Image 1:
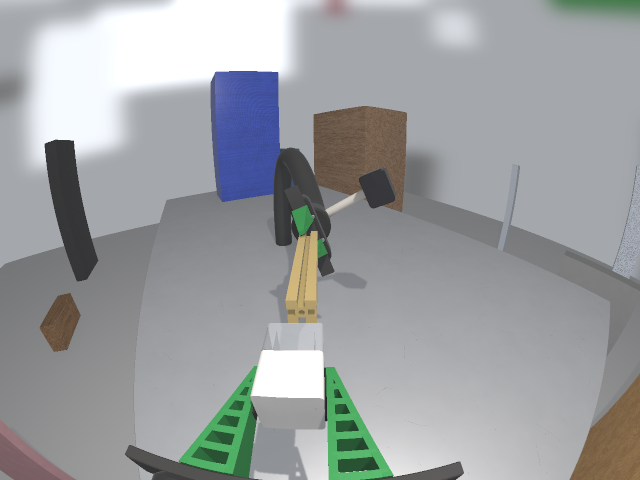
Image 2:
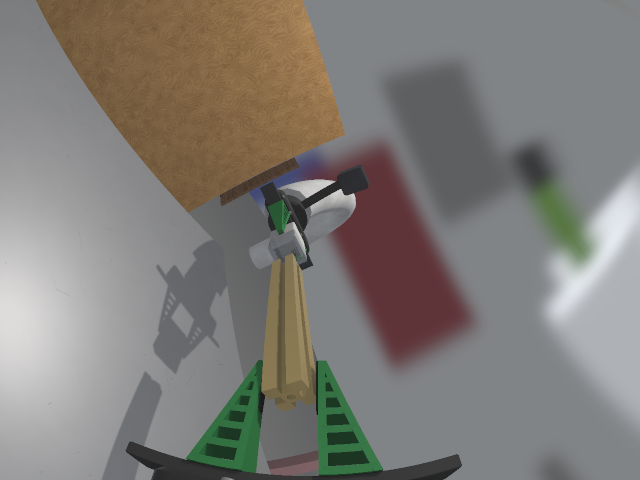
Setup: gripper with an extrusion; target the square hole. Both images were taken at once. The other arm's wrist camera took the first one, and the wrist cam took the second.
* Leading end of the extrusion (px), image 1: (301, 312)
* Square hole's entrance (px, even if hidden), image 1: (297, 342)
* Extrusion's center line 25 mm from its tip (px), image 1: (303, 292)
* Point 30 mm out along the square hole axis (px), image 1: (300, 311)
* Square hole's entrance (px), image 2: (287, 254)
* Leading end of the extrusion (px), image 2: (287, 266)
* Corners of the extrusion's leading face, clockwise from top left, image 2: (272, 261), (292, 253), (302, 271), (282, 279)
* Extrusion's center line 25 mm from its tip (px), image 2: (287, 280)
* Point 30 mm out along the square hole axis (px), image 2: (287, 267)
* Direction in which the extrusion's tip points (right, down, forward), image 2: [-0.12, -0.35, 0.93]
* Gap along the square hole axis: 2.95 cm
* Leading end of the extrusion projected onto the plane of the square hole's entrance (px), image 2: (287, 253)
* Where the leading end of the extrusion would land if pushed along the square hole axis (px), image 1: (298, 343)
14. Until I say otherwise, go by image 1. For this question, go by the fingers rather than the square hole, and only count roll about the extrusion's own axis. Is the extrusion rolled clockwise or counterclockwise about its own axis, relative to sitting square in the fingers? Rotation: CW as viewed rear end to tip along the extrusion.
Counterclockwise
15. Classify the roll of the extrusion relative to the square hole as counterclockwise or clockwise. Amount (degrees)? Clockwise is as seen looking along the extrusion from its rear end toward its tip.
0°
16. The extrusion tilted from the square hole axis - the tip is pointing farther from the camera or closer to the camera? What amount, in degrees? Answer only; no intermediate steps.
0°
